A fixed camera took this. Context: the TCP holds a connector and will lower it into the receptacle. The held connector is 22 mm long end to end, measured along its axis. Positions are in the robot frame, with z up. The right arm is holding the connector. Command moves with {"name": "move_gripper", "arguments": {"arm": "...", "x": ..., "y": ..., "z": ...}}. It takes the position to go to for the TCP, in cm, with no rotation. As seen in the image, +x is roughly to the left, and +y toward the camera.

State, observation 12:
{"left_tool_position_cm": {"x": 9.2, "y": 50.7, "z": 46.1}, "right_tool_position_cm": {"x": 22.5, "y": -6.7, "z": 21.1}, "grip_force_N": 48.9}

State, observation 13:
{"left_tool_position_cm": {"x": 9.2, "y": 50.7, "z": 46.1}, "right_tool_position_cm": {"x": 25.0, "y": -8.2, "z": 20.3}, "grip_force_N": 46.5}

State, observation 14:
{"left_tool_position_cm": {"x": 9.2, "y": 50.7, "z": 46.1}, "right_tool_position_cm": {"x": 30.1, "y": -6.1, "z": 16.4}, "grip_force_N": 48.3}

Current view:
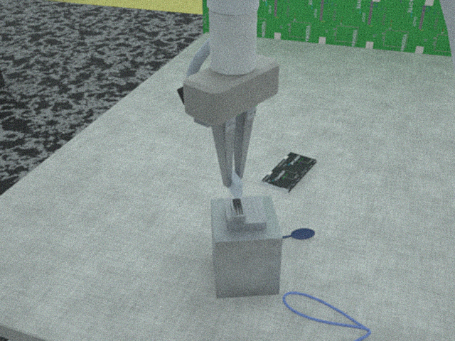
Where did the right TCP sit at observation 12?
{"x": 22.5, "y": -6.7, "z": 21.1}
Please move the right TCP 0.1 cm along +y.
{"name": "move_gripper", "arguments": {"arm": "right", "x": 30.1, "y": -6.0, "z": 16.4}}
